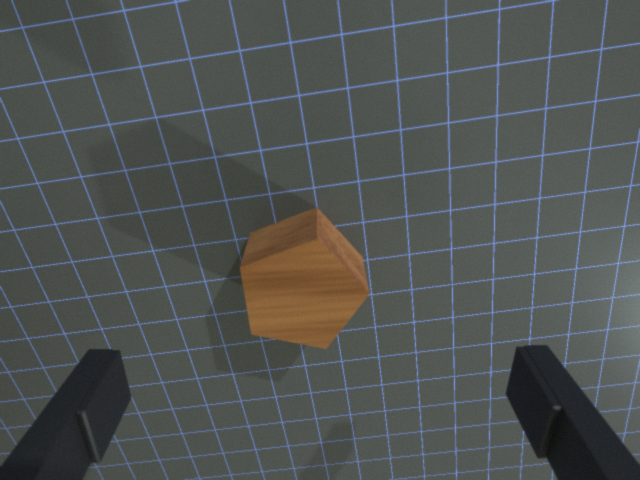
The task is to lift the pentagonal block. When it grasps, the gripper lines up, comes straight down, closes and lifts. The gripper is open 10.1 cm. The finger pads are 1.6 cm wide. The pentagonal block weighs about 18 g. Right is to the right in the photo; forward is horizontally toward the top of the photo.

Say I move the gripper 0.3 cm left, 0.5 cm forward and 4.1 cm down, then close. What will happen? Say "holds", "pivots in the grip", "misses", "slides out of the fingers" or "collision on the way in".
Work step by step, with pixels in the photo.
Open fingertips: (160, 277) and (458, 274)
Their height above the table: 1.8 cm
Way in: clear.
The fingers overlap it by 0.8 cm from their tips.
Width at the pads: 4.0 cm
Once gripped, the pads press on it head-on.
Weight: about 18 g
Center of mass: (301, 278), 0.4 cm horizontally from the middle of where it's gripped
The pads can hold that.
Answer: holds

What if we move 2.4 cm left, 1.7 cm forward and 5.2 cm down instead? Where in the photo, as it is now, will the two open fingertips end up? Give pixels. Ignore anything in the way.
(103, 230) and (394, 228)

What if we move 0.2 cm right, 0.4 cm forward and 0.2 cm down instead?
(135, 355) and (517, 352)

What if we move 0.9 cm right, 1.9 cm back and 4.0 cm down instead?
(204, 336) and (484, 334)
